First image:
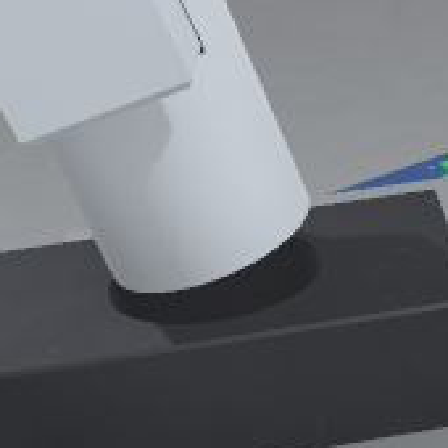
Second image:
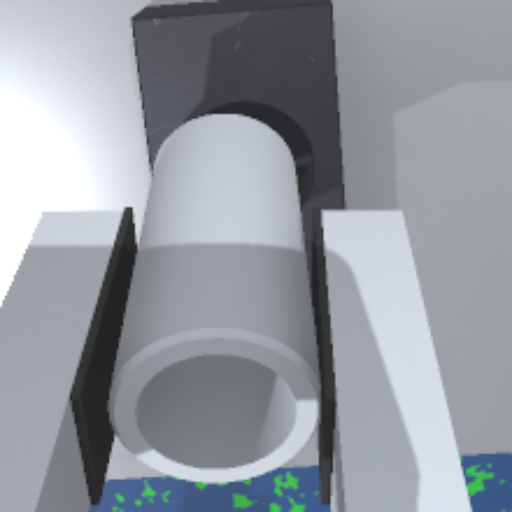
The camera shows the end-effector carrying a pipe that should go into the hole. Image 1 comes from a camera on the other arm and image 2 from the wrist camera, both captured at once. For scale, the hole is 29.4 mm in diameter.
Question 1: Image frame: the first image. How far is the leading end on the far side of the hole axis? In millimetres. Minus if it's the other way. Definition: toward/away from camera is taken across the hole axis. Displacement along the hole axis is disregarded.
4.1

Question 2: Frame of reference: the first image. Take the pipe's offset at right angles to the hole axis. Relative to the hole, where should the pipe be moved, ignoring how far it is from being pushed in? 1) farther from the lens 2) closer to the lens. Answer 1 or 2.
2

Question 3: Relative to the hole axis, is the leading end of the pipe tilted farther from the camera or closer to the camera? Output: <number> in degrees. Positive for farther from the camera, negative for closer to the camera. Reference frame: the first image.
1

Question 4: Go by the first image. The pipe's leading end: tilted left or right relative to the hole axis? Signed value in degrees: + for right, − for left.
12

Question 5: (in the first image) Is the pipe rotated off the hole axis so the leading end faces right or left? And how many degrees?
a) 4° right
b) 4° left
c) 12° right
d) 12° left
c
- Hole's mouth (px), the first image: [215, 275]
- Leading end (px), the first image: [212, 234]
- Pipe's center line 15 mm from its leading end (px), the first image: [167, 140]
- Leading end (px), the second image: [224, 176]
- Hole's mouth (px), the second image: [245, 169]
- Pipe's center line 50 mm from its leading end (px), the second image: [218, 361]
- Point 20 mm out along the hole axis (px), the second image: [241, 205]
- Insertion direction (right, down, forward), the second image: [0.00, -0.24, 0.97]
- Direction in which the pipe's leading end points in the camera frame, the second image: [-0.05, -0.44, 0.90]
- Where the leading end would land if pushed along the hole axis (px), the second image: [226, 169]
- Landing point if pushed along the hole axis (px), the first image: [217, 262]

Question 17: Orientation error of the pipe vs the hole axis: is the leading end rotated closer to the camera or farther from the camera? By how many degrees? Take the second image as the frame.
Closer, 12°

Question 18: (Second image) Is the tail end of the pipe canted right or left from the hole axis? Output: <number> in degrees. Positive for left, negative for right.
-5
